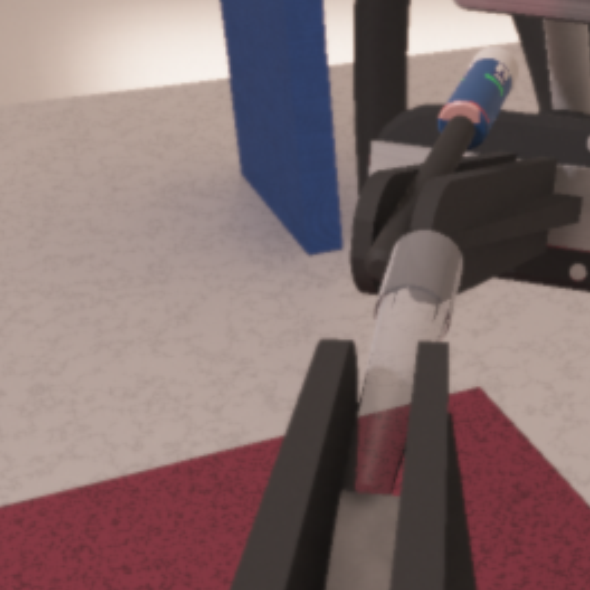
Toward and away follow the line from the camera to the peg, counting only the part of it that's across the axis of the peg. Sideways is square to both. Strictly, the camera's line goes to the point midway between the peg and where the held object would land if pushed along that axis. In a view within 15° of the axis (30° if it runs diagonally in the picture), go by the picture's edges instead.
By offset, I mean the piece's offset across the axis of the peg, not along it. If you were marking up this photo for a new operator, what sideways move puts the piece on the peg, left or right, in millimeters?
Left, 6.0 mm
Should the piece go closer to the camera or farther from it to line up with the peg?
Farther
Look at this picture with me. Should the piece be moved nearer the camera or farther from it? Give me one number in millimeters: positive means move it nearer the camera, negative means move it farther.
-11.7 mm
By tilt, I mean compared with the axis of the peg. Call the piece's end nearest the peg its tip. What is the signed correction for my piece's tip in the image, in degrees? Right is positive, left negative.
6°
